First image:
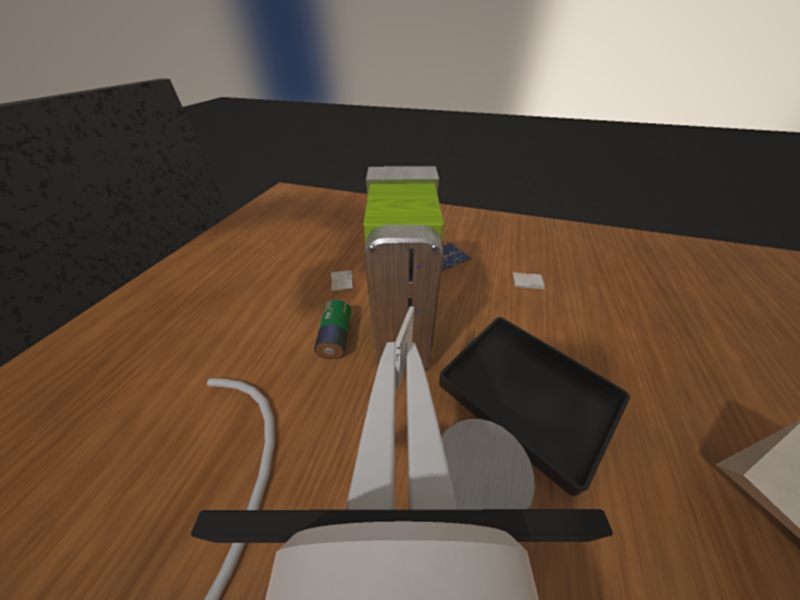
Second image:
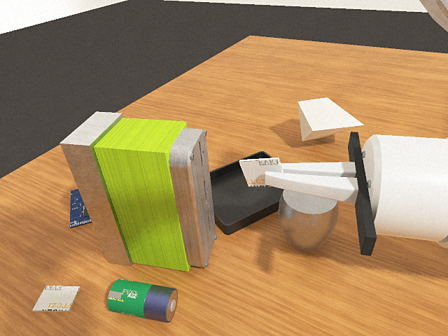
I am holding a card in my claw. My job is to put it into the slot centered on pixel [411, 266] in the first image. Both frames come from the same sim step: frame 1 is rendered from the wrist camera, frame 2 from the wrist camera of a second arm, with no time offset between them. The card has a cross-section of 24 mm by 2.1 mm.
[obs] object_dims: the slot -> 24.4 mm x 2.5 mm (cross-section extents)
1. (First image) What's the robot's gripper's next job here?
Swing the card's back end 11° right and 19° farther from the camera, pivoting on its leading end. Move the card 2 mm right and 13 mm closer to the camera. Then guide it straight in.
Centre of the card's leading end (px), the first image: (410, 326)
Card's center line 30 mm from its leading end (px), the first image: (398, 363)
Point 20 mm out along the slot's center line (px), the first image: (412, 290)
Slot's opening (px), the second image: (201, 155)
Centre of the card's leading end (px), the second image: (244, 173)
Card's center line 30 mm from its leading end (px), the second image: (280, 172)
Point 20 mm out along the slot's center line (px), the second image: (226, 157)
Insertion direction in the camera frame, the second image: [-0.97, -0.09, 0.21]
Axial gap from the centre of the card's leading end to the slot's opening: 33 mm
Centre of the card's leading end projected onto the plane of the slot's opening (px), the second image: (202, 169)
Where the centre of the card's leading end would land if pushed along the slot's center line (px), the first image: (409, 284)
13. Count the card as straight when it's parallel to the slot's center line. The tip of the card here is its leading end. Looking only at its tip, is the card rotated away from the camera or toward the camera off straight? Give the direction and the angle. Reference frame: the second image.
Away from the camera, 21°
